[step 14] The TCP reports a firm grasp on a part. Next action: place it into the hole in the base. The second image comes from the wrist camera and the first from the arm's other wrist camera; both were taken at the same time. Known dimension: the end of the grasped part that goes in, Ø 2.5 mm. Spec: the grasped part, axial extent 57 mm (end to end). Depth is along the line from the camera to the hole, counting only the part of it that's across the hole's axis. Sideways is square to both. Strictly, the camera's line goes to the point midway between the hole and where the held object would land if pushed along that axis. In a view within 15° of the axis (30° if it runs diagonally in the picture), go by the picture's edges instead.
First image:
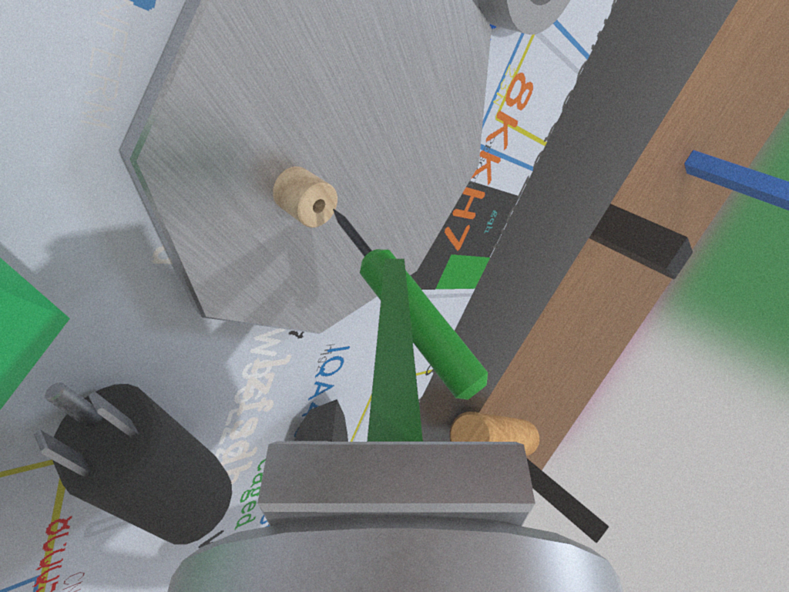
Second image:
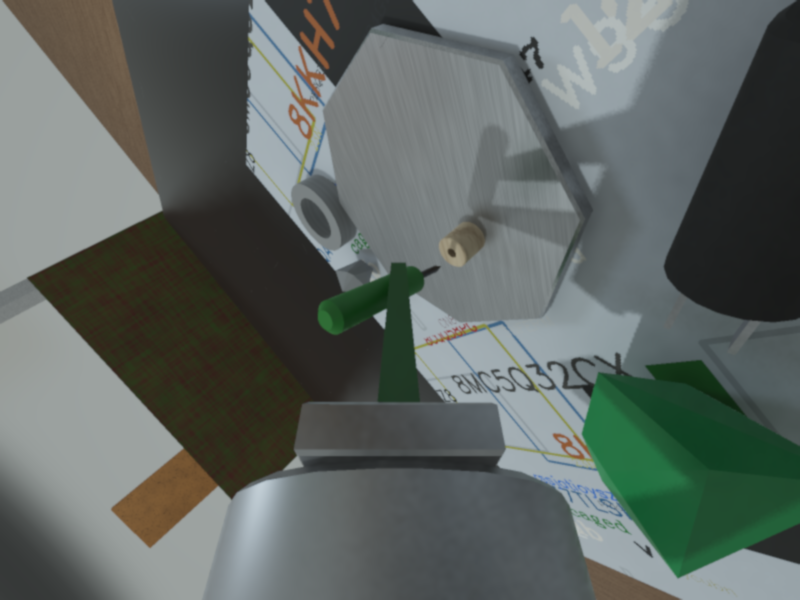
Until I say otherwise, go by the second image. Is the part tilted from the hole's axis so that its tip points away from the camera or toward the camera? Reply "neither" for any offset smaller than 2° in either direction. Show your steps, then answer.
If it were straight, the part would be seen about 55° from end-on
It's seen about 34° from end-on
Its tail end leans 55 - 34 = 21° toward the camera, so its tip points away from the camera
Answer: away
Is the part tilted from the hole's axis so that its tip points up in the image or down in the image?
down
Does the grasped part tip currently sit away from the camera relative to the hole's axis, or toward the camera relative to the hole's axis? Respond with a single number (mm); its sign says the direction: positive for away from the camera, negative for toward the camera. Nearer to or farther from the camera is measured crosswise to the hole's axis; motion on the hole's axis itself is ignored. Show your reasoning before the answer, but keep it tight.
The second image: tip at [440, 266], hole at [451, 253]
The first image: tip at [333, 209], hole at [319, 206]
Let g be the gap along the axis, d the offset away from the second image's camera, and s the offset downward in the second image
s ≈ 1.0 mm
In the second image it looks 6.3 mm out along the axis: 0.79 g + 0.61 d = 6.3
In the first image it looks -1.4 mm across the axis (down is positive): -0.92 d + 0.38 s = -1.4
Solving: g = 6.5 mm, d = 1.9 mm
Answer: 1.9
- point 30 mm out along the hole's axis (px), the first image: [396, 258]
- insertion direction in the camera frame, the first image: [-0.67, -0.50, 0.55]
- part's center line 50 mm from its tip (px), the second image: [344, 311]
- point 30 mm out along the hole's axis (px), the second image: [397, 300]
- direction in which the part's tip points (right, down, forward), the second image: [0.60, -0.29, 0.75]
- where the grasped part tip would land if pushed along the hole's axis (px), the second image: [451, 257]
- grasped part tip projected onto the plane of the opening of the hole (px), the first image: [318, 199]
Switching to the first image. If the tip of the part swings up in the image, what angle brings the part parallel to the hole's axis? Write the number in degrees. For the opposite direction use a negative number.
-16
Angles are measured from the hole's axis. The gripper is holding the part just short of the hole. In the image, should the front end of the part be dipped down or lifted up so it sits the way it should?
down
